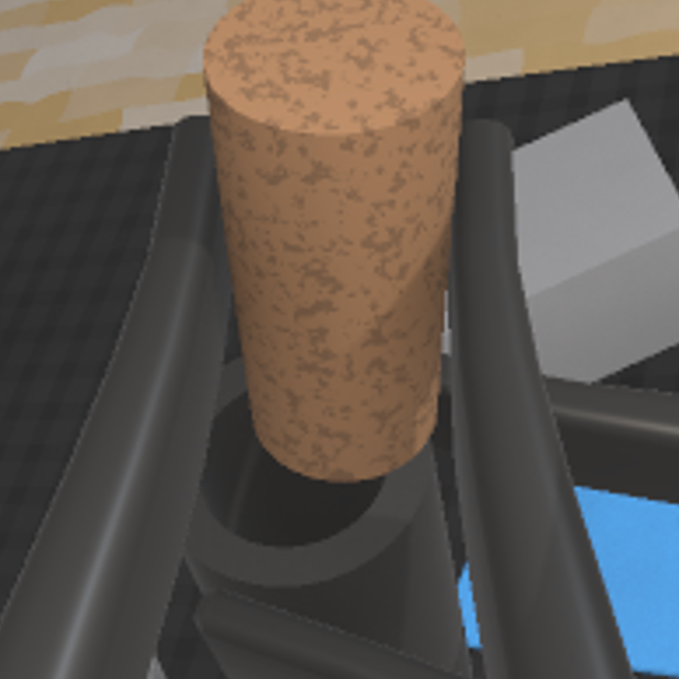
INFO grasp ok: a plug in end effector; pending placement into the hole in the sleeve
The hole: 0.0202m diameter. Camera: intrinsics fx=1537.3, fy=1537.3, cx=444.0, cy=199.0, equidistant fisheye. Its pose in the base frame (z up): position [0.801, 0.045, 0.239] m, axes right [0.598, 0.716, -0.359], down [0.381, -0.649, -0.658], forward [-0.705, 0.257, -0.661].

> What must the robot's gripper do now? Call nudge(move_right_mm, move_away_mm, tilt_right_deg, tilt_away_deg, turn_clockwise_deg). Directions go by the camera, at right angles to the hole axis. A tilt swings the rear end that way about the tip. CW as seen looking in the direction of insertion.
nudge(-6.5, 2.0, -8, -7, 0)
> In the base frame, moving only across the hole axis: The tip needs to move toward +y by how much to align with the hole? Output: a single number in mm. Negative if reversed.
-5
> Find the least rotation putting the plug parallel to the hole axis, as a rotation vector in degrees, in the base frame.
[10, 2, -3]
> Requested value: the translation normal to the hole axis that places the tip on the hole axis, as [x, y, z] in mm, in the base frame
[-4.3, -4.9, 1.9]
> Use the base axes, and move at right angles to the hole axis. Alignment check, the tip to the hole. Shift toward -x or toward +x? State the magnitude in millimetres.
-x, 4 mm
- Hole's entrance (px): (291, 459)
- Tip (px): (344, 408)
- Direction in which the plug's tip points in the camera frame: [-0.03, 0.74, 0.67]
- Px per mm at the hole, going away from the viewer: 8.3
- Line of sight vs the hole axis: 31 degrees
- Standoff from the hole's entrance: 10 mm
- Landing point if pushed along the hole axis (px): (357, 458)
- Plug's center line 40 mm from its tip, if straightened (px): (274, 133)
